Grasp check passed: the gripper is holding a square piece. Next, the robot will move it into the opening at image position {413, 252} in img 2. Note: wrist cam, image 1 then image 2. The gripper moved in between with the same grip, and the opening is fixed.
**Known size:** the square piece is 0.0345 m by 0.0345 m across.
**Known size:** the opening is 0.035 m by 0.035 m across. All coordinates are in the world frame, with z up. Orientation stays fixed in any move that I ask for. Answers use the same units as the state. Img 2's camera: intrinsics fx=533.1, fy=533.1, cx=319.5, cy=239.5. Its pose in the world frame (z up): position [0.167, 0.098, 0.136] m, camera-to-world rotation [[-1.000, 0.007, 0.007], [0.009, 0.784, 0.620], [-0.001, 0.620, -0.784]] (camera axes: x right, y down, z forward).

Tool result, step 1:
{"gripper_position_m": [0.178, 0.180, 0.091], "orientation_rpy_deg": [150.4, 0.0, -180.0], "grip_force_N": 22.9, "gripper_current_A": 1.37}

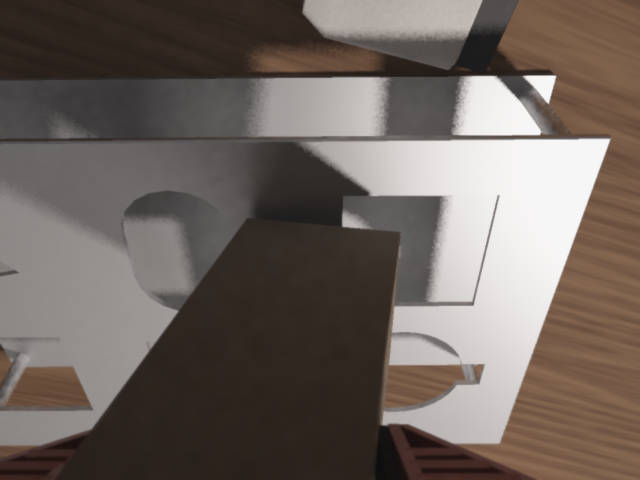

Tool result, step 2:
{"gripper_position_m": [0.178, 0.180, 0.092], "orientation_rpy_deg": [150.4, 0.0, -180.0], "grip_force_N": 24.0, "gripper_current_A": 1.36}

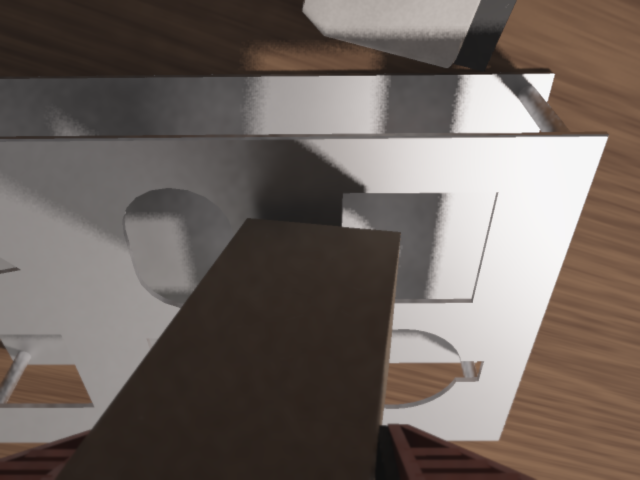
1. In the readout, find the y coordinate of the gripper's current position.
0.180 m
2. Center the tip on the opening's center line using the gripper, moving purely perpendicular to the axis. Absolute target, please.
[0.156, 0.176, 0.092]
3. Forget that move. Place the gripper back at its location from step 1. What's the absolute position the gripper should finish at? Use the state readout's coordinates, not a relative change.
[0.178, 0.180, 0.091]
